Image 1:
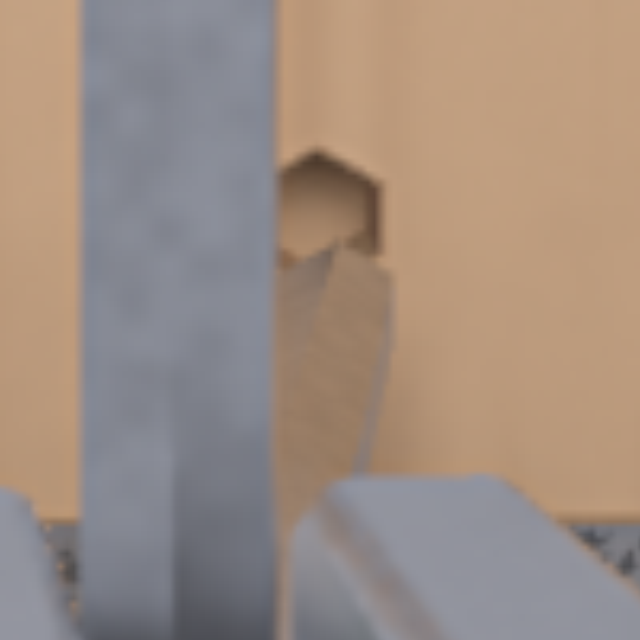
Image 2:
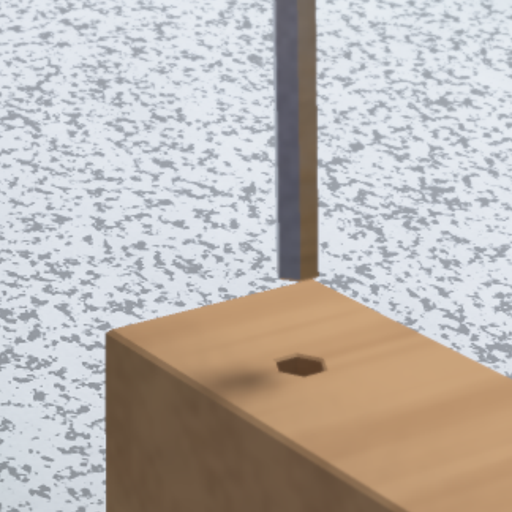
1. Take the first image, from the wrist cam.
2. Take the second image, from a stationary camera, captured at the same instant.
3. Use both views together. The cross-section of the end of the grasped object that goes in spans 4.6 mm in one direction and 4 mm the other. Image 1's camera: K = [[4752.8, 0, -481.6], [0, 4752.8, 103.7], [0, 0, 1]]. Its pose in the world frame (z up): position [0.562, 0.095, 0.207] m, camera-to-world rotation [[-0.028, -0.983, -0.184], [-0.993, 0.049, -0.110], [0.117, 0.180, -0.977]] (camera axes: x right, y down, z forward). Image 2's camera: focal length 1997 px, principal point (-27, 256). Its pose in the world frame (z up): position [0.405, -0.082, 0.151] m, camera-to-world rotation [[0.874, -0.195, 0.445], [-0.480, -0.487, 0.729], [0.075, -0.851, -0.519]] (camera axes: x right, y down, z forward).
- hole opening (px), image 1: (317, 223)
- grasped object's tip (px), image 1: (338, 303)
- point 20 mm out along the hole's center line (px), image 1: (363, 350)
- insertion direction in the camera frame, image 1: [0.09, -0.19, 0.98]
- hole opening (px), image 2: (300, 364)
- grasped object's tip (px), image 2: (297, 277)
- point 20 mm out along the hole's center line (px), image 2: (307, 180)
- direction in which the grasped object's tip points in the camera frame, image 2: [0.05, 0.97, 0.23]
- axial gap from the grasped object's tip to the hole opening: 9.9 mm
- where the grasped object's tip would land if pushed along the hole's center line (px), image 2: (294, 366)
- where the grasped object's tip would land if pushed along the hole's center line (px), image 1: (316, 243)
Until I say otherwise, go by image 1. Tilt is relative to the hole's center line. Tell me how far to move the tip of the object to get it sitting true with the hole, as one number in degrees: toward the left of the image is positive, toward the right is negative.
7°
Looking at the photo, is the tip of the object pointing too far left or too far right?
It's pointing too far right.
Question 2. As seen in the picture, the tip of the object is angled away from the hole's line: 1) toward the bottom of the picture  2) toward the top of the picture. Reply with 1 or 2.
1
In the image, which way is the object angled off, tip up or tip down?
Tip down
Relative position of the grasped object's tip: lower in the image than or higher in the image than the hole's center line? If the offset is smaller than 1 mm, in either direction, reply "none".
none
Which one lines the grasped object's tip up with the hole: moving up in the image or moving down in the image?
up
